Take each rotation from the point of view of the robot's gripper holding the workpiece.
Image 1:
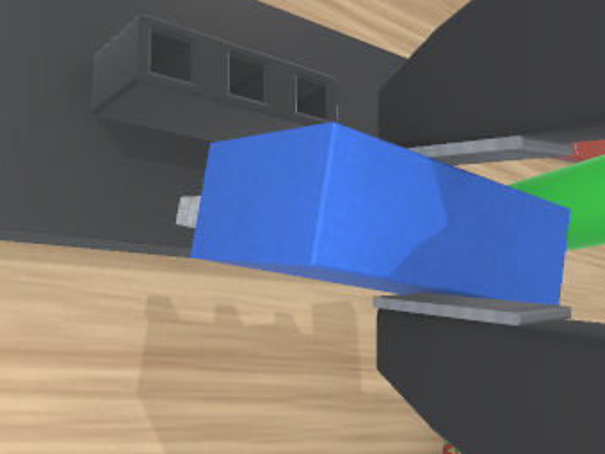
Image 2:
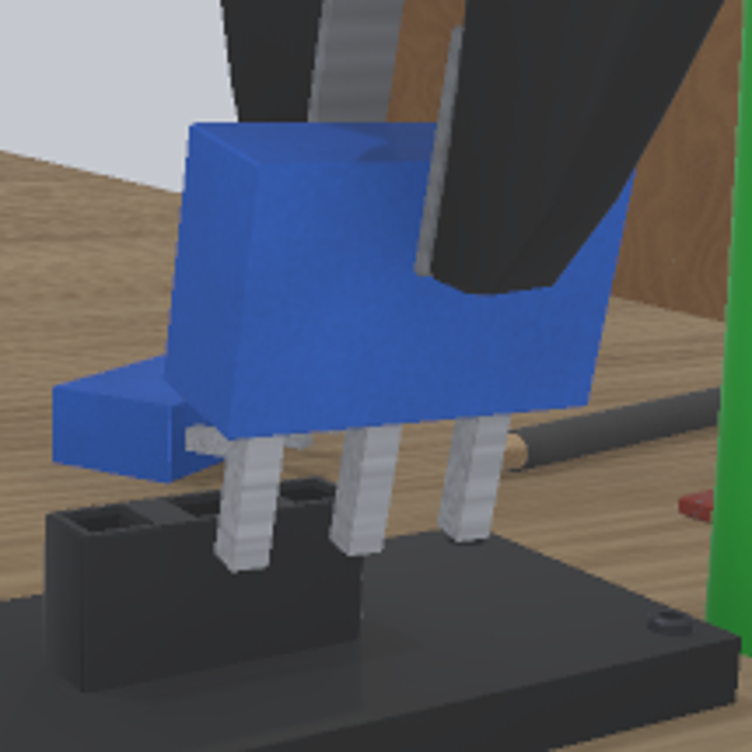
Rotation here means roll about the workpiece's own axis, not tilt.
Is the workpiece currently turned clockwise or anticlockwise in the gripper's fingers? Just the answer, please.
clockwise
